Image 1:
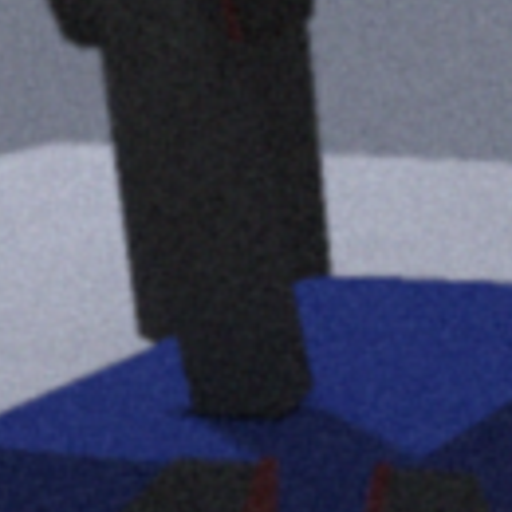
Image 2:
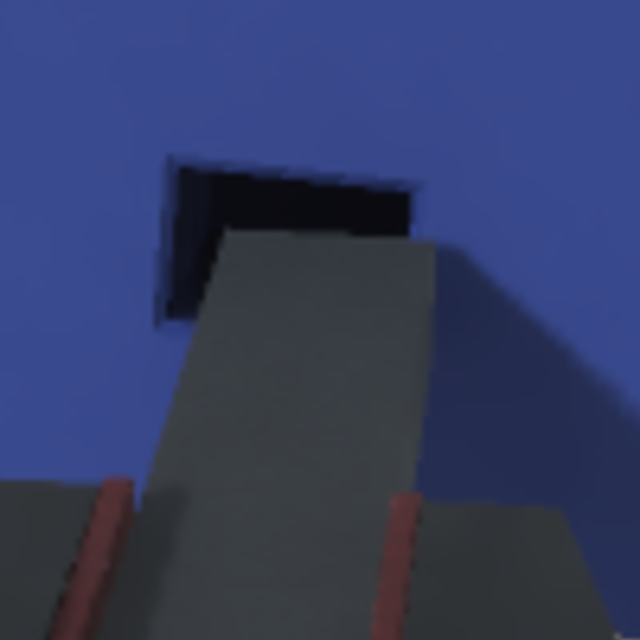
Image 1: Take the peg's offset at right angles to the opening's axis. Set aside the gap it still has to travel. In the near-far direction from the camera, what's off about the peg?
It's too near the camera.
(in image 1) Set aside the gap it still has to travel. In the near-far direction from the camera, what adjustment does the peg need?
Move it farther from the camera.
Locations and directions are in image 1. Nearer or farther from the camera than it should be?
nearer
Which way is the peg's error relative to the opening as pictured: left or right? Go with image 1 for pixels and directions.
Right
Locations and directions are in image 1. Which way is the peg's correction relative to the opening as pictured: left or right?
Left
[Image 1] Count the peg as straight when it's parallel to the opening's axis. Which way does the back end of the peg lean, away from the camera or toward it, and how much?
Toward the camera, 7.2 degrees.
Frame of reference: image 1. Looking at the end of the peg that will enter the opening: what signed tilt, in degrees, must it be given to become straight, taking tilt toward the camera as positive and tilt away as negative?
7.2°
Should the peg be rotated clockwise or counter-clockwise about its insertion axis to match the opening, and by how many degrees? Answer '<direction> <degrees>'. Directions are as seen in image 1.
clockwise 3.6
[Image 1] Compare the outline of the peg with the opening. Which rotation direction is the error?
Counterclockwise
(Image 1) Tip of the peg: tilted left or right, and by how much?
Right by 5.9°
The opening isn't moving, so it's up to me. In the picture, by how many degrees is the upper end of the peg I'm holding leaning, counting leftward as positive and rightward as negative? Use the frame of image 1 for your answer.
5.9°
